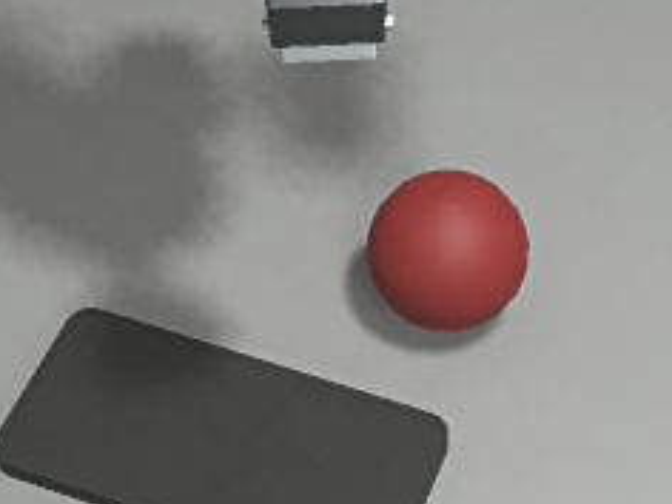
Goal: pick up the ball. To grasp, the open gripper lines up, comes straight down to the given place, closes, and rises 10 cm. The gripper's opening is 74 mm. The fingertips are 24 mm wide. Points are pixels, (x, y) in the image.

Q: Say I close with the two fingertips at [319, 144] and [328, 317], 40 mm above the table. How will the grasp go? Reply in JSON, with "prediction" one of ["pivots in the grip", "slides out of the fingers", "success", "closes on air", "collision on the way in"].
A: {"prediction": "closes on air"}
